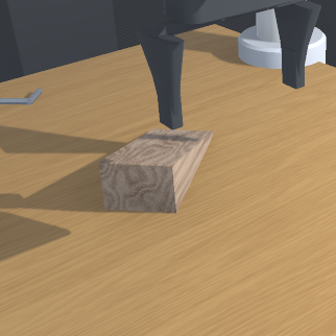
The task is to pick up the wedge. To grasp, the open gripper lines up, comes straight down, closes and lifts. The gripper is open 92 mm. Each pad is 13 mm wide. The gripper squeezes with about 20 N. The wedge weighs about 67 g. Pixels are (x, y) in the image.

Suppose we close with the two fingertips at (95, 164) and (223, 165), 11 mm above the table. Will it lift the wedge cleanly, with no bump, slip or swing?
Yes
